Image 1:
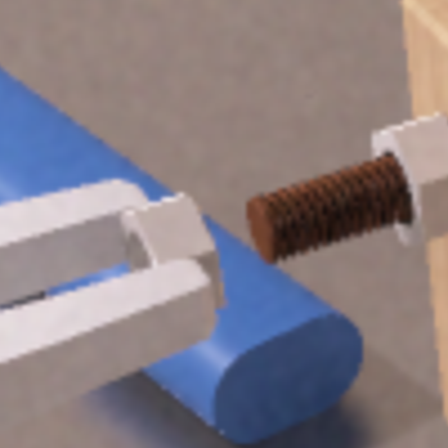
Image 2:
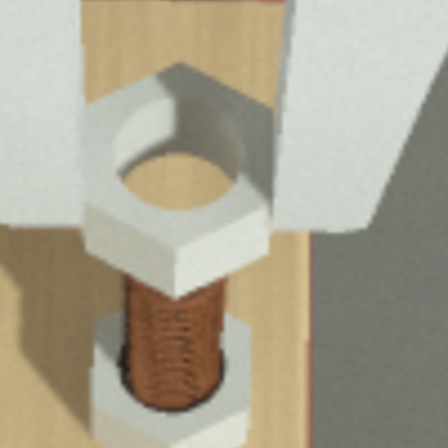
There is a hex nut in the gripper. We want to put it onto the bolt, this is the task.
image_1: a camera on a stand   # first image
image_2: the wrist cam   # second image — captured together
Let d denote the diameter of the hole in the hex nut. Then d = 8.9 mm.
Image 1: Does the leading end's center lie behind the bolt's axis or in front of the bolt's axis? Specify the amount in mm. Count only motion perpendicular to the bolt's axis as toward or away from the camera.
0 mm

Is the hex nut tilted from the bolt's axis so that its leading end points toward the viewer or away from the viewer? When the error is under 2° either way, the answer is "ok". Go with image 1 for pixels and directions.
ok

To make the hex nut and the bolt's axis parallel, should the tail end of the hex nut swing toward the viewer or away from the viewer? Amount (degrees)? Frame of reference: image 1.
Away, 0.2°
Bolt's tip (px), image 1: (258, 231)
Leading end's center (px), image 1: (201, 250)
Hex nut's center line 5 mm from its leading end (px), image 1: (159, 264)
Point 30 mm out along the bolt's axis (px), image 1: (2, 313)
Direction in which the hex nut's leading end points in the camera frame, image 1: [0.93, -0.32, 0.20]
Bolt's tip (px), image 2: (175, 258)
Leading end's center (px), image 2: (177, 208)
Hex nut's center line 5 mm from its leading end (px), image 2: (178, 168)
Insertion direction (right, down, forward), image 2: [0.00, 0.33, 0.94]
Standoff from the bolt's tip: 7 mm
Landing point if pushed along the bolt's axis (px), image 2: (175, 258)
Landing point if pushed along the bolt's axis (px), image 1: (259, 232)
